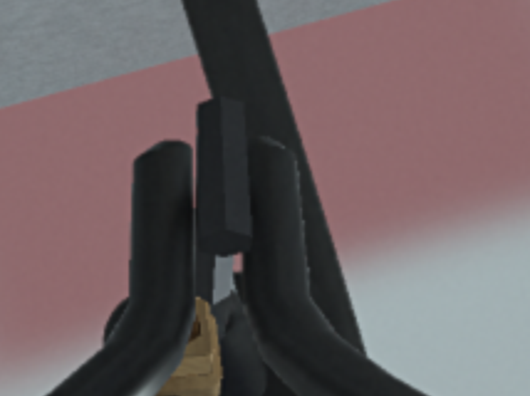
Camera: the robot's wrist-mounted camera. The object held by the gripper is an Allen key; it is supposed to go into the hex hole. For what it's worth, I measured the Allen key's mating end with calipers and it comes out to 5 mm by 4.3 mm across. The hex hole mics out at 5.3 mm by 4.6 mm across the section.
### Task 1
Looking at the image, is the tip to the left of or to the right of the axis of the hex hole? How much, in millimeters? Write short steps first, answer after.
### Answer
Tip at [212, 286], hex hole at [183, 326]
Gap along the axis ≈ 13.8 mm
Pushed straight in, it lands at [206, 331]
Its miss has a component of 24.2 px right
Scale that way ≈ 7.51 px/mm
Offset = 24.2 / 7.51 = 3.2 mm
Final answer: 3.2 mm right

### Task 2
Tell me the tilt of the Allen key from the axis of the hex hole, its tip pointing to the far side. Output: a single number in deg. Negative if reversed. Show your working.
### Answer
If it were straight, the Allen key would be seen about 26° from end-on
It's seen about 25° from end-on
Its rear end leans 26 - 25 = 1° to the near side, so its tip points to the far side
Final answer: 1

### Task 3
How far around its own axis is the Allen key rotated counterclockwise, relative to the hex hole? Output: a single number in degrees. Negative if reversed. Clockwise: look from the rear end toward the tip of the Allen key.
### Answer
-5

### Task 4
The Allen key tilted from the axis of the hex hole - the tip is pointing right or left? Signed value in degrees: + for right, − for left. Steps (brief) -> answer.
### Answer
Tip at [212, 286]
30 mm back along its center line: [219, 146]
If it were straight, that would be at [227, 145]
The difference has a component of 7.7 px left
At about 10.78 px/mm, that's 7.7 / 10.78 = 0.7 mm
Its rear end leans asin(0.7 / 30) = 1° that way, so its tip points right
Final answer: 1

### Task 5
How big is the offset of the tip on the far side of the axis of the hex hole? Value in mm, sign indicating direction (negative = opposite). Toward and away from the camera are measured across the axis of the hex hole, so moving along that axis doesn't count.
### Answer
-0.4
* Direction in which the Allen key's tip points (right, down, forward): [-0.06, 0.60, 0.80]
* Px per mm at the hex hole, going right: 7.5
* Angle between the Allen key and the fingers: 90 degrees
